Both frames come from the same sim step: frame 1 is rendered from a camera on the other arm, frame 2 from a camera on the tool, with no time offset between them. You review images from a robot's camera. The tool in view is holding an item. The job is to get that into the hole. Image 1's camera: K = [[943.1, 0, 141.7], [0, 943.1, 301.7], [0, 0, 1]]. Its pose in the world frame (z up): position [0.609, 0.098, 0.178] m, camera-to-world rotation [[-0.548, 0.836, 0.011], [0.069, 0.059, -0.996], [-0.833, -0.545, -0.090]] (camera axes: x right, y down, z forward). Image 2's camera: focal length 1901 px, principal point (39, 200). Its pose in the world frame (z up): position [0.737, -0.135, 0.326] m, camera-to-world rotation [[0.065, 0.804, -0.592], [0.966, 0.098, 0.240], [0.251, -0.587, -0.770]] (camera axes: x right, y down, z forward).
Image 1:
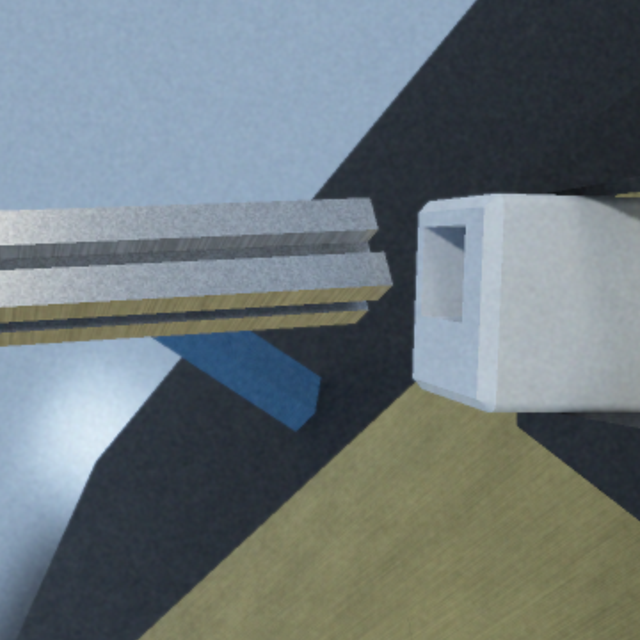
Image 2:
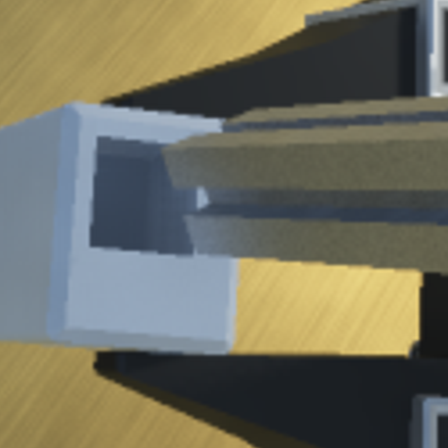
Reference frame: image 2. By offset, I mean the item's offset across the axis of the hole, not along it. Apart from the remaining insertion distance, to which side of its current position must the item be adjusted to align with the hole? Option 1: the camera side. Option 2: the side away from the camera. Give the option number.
1

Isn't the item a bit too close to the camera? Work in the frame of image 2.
No

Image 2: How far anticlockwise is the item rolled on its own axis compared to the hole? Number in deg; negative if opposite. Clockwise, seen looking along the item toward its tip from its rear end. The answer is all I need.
27

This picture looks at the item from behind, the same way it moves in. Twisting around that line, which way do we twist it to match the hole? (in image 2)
Clockwise.

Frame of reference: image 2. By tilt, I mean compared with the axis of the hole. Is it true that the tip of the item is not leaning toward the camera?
No

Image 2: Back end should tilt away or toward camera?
toward

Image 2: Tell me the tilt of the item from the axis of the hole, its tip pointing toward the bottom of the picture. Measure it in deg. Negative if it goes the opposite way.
-5

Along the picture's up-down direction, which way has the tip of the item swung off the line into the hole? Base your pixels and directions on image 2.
Upward
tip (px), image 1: (362, 262)
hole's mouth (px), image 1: (442, 272)
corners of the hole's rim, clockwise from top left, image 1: (424, 226), (465, 224), (461, 322), (421, 315)
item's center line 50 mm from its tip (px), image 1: (51, 278)
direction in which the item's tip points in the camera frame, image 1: [0.98, -0.06, 0.21]
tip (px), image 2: (225, 181)
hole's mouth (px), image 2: (145, 196)
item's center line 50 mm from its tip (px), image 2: (440, 181)
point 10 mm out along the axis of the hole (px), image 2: (171, 191)
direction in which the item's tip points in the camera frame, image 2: [-0.38, -0.01, 0.92]
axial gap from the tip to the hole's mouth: 15.9 mm
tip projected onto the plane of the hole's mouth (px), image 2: (181, 189)
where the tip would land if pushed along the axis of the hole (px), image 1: (456, 264)

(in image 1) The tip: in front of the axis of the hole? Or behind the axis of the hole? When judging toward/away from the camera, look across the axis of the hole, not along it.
in front
